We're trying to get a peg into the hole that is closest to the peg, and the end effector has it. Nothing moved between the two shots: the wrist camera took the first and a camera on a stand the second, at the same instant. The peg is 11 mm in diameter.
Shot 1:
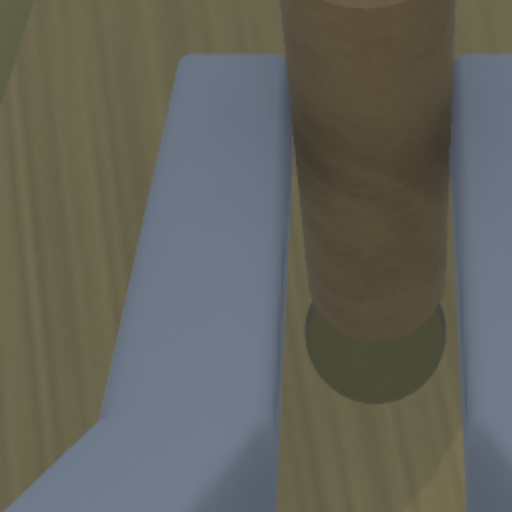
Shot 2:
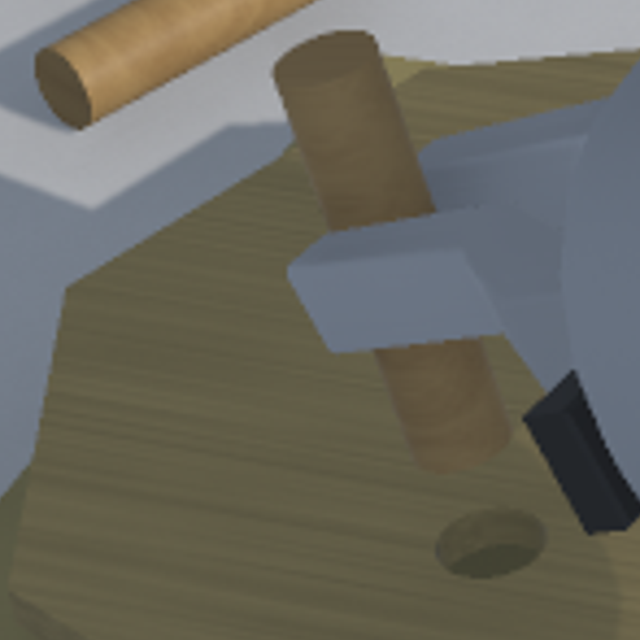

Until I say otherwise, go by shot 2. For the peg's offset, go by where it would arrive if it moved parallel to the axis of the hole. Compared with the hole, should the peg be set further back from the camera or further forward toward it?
Further forward
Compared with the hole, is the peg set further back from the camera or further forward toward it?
Further back
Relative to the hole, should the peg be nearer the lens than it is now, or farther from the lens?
Nearer
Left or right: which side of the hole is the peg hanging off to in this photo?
left
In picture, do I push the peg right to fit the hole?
Yes
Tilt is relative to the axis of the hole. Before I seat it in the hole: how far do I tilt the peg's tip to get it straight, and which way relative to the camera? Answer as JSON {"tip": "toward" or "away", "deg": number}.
{"tip": "away", "deg": 6}
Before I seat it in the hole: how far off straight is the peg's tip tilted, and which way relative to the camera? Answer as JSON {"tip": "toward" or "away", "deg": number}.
{"tip": "toward", "deg": 6}
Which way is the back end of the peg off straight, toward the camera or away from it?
Away from the camera, by 6°.
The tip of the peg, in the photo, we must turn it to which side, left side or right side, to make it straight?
left
